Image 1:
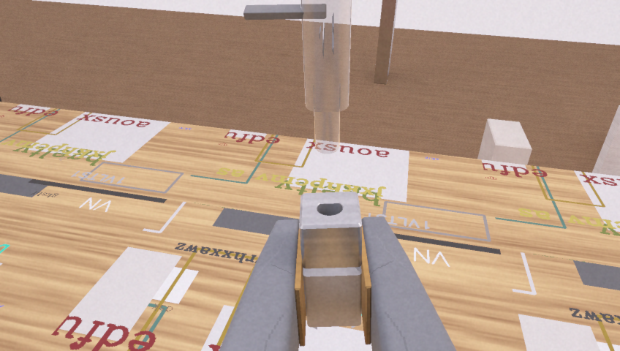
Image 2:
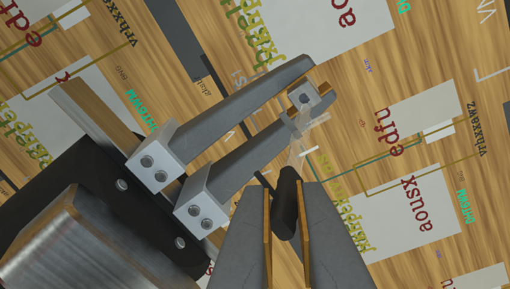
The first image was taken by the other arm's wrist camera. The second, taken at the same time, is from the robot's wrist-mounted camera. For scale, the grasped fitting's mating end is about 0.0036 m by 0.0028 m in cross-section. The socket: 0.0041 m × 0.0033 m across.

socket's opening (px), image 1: [329, 207]
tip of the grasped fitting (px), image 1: [327, 146]
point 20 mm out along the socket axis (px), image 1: [325, 88]
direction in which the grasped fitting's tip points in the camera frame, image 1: [0.03, 0.73, 0.68]
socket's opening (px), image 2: [304, 98]
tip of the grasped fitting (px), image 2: [306, 107]
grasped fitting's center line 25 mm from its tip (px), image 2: [298, 145]
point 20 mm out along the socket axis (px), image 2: [307, 116]
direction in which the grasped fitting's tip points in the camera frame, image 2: [0.21, -0.52, 0.83]
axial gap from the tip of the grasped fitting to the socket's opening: 11.0 mm
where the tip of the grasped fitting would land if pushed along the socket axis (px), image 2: [304, 98]
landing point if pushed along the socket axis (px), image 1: [329, 207]
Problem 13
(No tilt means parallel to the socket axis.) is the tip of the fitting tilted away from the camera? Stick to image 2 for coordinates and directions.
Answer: no
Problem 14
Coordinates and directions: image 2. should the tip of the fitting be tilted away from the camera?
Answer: yes
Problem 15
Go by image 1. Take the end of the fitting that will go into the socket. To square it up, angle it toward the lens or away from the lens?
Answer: Toward the lens
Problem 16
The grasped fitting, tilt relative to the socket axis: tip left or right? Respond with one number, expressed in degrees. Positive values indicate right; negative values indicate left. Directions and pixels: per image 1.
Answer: -1
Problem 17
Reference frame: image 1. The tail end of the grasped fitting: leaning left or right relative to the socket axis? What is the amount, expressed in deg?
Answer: 1 degree right
